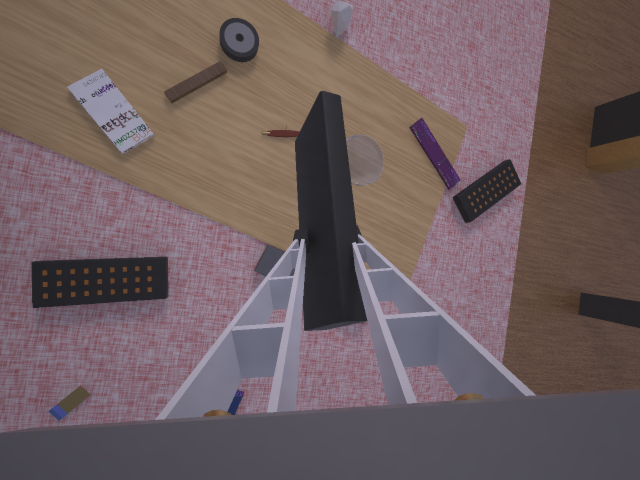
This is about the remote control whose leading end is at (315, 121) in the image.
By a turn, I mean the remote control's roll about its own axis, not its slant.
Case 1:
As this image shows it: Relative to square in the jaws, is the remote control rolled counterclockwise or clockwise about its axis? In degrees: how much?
25.4° clockwise
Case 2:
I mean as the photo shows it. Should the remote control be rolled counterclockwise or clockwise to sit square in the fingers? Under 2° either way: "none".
Counterclockwise
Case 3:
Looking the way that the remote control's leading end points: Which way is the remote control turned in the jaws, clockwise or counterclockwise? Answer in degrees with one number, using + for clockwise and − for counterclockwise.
25.4
